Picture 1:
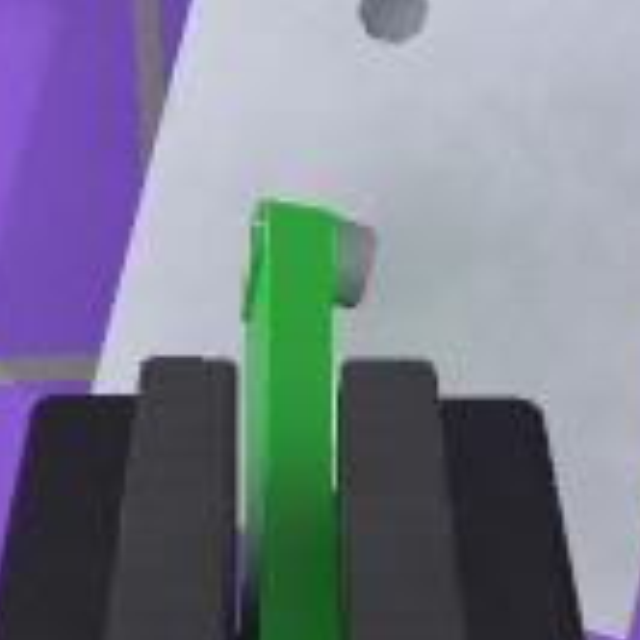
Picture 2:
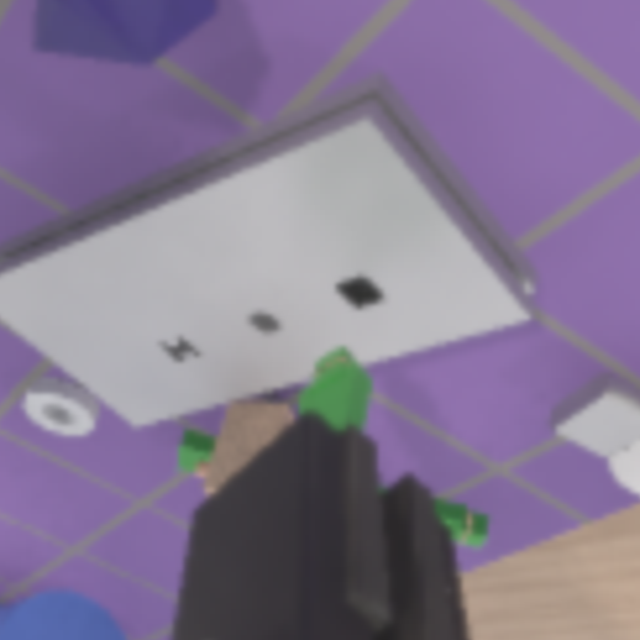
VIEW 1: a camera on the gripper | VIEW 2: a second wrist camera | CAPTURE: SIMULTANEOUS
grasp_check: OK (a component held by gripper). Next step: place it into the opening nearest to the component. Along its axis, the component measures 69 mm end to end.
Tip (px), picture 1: (290, 239)
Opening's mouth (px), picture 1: (330, 259)
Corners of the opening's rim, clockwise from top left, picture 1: (300, 207), (380, 229), (360, 311), (279, 289)
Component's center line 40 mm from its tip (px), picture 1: (287, 554)
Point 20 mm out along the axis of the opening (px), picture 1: (289, 275)
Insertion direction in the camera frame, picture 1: [0.15, 0.08, 0.99]
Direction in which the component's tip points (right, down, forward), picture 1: [-0.01, -0.30, 0.95]
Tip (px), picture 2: (339, 365)
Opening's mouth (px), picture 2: (360, 292)
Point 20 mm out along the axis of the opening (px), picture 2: (334, 391)
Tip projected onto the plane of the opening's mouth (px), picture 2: (356, 301)
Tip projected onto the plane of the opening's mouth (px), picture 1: (317, 231)

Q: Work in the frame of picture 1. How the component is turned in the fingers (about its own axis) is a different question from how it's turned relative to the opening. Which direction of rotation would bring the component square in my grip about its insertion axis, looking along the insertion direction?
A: Counterclockwise

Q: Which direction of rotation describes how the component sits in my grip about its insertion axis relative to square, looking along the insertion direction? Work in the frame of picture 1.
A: Clockwise

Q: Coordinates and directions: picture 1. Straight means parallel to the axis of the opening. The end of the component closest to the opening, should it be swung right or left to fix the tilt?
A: It should be swung right.

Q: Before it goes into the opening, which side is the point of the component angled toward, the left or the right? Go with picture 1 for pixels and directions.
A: It's angled toward the left.

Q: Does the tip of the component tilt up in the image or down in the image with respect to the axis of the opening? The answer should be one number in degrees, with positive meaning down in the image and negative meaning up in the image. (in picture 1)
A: -22

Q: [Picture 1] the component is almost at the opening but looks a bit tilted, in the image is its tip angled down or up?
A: its tip is angled up.

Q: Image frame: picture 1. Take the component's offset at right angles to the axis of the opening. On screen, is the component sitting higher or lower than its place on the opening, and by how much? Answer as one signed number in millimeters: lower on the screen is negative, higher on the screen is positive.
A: +2.2 mm

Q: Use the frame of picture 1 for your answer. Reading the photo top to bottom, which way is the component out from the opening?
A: Toward the top
